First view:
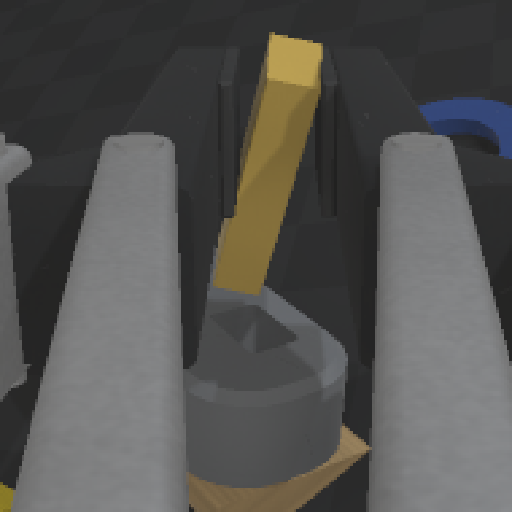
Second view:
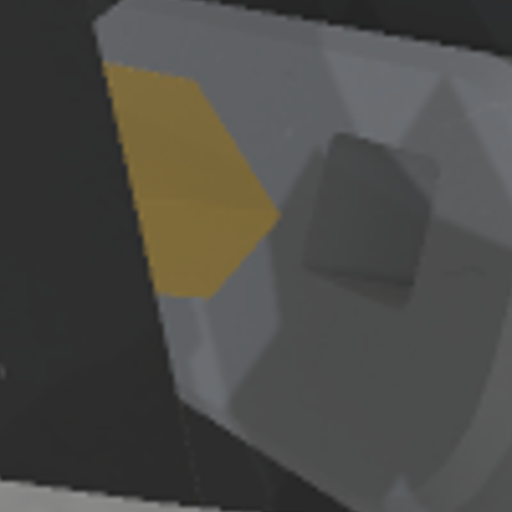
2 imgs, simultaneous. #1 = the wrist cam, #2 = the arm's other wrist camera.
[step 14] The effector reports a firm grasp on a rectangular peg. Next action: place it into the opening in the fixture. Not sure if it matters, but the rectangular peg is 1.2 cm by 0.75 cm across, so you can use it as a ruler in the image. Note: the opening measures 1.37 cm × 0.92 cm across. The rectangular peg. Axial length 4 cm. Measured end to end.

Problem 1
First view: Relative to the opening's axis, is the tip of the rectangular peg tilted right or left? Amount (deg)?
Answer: Left, 10°
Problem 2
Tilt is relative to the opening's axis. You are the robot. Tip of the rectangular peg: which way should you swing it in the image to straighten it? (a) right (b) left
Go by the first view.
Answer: a
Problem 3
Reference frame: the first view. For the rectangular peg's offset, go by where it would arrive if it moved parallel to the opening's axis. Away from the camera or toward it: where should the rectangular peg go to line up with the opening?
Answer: Toward it
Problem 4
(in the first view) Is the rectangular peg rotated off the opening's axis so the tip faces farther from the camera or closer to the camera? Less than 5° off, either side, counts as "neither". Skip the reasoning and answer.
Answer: Farther
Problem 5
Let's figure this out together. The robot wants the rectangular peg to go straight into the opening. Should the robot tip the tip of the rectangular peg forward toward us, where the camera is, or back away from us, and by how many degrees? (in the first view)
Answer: Forward toward us, 16 degrees.
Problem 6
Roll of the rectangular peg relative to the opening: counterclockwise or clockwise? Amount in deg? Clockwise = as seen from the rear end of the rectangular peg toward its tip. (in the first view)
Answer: Clockwise, 34°
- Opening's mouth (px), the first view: [253, 327]
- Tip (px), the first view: [238, 265]
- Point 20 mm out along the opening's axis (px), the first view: [257, 215]
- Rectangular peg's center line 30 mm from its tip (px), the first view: [280, 115]
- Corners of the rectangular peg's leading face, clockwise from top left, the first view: [219, 236], [263, 245], [260, 295], [212, 286]
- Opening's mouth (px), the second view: [367, 217]
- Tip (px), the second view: [200, 187]
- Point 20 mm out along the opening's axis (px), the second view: [70, 164]
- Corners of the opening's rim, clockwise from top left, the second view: [332, 129], [443, 160], [406, 315], [298, 268]
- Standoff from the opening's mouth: 9.5 mm
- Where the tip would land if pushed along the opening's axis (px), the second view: [332, 211]
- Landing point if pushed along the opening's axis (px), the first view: [237, 316]
